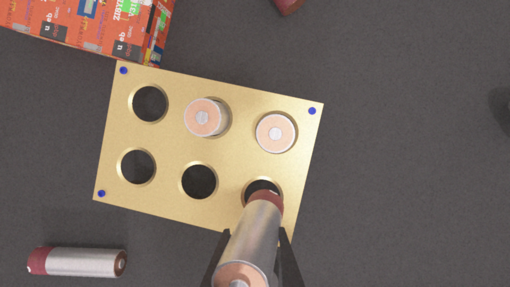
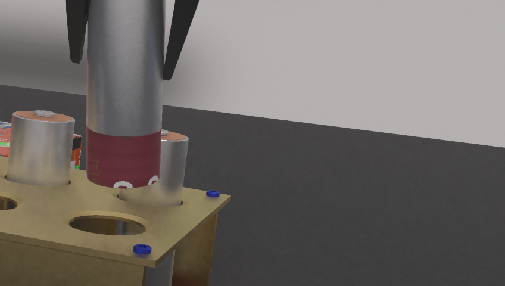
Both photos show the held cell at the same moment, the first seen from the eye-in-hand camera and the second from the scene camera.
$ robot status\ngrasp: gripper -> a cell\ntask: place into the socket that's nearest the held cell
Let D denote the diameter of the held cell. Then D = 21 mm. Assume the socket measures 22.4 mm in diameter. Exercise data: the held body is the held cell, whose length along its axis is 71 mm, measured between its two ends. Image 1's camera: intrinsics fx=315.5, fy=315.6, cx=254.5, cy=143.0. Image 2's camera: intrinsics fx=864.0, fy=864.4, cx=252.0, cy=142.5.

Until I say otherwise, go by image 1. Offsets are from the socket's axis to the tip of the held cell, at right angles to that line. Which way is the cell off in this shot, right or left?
It's off to the right.
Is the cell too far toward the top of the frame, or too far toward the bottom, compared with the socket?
Too far toward the bottom
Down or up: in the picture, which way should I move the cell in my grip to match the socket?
up
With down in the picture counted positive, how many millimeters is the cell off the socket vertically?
2 mm
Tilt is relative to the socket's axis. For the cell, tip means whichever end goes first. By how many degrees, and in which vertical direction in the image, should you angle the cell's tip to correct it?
8° down
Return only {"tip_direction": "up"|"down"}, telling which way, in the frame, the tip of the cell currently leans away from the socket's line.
{"tip_direction": "up"}
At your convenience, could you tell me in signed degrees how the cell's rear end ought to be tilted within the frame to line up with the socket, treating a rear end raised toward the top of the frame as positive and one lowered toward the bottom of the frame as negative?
+8°
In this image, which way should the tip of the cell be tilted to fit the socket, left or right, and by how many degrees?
Left, 4 degrees
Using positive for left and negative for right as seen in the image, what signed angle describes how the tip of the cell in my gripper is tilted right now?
-4°
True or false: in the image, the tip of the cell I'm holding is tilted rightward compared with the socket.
True
